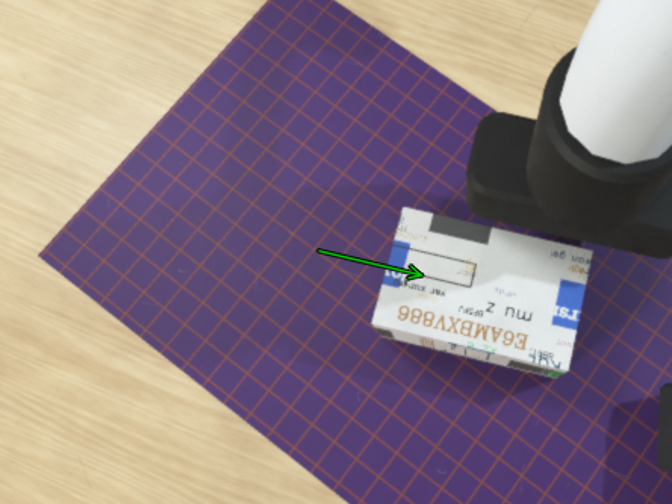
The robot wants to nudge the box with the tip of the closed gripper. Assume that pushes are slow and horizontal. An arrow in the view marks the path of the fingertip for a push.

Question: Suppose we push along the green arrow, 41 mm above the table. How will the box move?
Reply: It slides along with almost no turn.
